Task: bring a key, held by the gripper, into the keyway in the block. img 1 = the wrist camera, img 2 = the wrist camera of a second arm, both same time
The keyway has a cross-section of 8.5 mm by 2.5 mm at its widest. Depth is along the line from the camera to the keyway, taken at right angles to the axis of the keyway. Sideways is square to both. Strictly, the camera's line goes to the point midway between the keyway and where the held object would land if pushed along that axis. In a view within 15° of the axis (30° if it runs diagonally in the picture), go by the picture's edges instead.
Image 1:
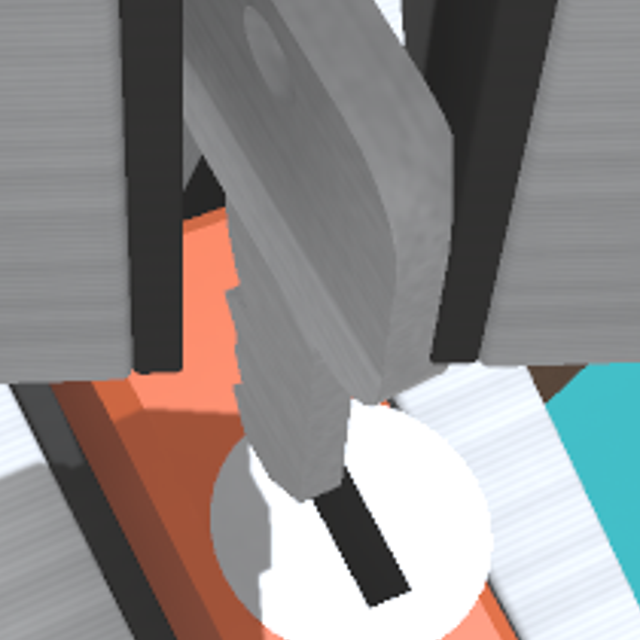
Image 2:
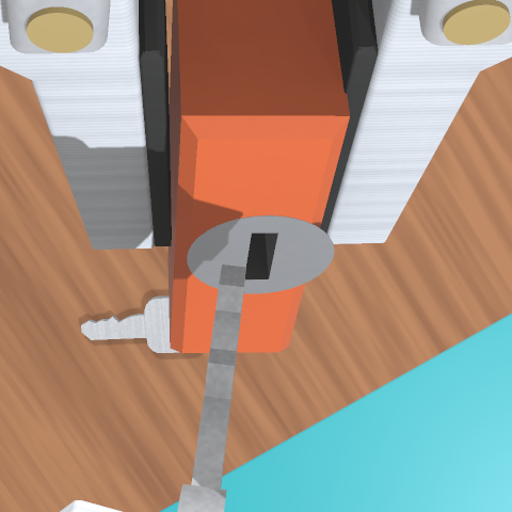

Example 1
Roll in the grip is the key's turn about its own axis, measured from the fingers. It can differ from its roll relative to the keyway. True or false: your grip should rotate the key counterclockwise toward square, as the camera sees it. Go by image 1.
False
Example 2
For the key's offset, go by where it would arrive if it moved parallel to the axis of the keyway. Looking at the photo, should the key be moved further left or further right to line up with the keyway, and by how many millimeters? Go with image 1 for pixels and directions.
Further right, 4.9 mm
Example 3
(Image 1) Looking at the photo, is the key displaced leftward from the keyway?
Yes
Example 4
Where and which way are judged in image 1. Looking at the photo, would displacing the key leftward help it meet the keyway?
No
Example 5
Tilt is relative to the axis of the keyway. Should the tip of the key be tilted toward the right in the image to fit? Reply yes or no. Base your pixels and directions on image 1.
no
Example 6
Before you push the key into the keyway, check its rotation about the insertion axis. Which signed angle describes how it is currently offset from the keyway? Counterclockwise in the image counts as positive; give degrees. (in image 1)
+2°
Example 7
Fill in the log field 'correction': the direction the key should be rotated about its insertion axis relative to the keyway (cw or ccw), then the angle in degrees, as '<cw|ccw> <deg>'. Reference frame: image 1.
cw 2
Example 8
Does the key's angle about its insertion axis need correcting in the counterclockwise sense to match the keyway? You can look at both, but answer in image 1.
No.
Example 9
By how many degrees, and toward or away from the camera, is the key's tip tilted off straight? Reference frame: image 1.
7 degrees, away from the camera.
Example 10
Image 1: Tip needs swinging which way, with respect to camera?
Toward the camera.
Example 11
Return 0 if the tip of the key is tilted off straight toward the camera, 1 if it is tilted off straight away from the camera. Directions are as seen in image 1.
1
